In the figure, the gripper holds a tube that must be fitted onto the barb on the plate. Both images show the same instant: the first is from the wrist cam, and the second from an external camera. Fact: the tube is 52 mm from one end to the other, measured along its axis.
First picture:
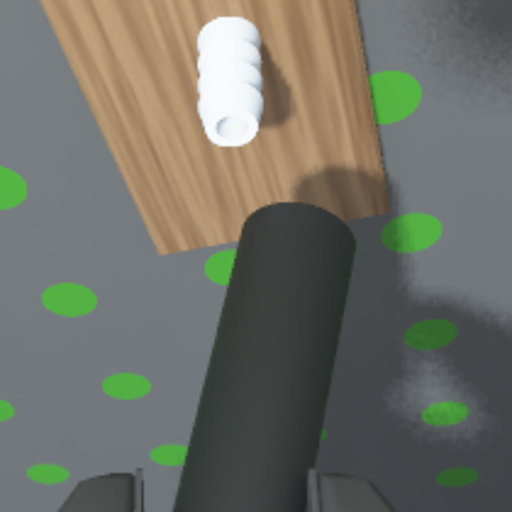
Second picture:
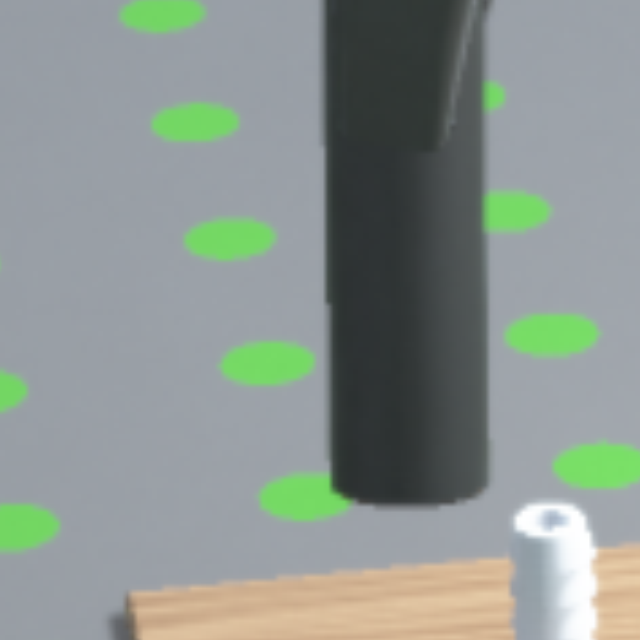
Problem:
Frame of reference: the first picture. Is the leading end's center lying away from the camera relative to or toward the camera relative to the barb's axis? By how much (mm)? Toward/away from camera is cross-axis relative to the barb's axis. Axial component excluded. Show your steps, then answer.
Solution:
The first picture: leading end at (298, 239), barb at (231, 127)
The second picture: leading end at (409, 487), barb at (549, 520)
Let g be the gap along the axis, d the offset away from the first picture's camera, and s the offset to the right in the first picture
s ≈ 6.6 mm
In the first picture it looks 12.1 mm out along the axis: 0.71 g + 0.71 d - 0.03 s = 12.1
In the second picture it looks -11.0 mm across the axis (right is positive): -1.0 d - 0.04 s = -11.0
Solving: g = 6.6 mm, d = 10.7 mm
So: 10.7 mm away
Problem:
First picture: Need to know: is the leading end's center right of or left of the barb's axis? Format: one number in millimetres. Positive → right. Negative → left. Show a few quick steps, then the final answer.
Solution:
Leading end at (298, 239), barb at (231, 127)
Gap along the axis ≈ 6.7 mm
Pushed straight on, it lands at (295, 193)
Its miss has a component of 60.6 px right
Scale that way ≈ 9.2 px/mm
Offset = 60.6 / 9.2 = 6.6 mm
So: 6.6
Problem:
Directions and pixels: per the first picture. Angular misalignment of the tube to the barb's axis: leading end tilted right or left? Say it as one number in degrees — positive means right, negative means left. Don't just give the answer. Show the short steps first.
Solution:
Leading end at (298, 239)
30 mm back along its center line: (247, 476)
If it were straight, that would be at (314, 481)
The difference has a component of 66.4 px left
At about 10.2 px/mm, that's 66.4 / 10.2 = 6.5 mm
Its tail end leans asin(6.5 / 30) = 13° that way, so its leading end points right
So: 13
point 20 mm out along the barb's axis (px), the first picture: (236, 281)
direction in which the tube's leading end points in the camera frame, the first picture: [0.22, -0.88, 0.43]
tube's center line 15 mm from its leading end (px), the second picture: (407, 304)
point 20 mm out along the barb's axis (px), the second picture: (542, 298)
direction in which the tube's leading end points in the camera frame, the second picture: [0.01, 0.98, 0.19]
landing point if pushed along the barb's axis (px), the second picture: (412, 560)
